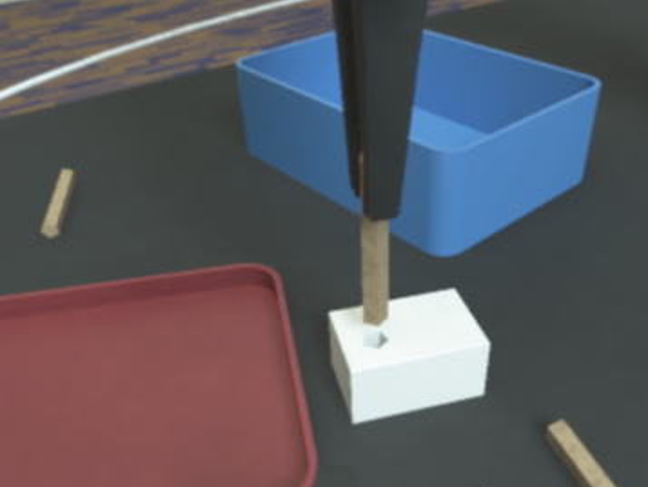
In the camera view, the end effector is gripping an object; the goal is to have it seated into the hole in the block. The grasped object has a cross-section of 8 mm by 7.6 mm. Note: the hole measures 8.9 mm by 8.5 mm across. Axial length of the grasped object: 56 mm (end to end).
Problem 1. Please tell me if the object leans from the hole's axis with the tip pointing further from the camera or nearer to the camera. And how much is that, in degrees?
0°
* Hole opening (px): (374, 339)
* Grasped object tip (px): (374, 318)
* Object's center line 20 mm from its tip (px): (374, 266)
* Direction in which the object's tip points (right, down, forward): [0.03, 0.82, 0.58]
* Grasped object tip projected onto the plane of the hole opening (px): (374, 340)
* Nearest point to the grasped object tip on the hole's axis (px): (374, 318)
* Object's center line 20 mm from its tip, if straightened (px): (374, 266)
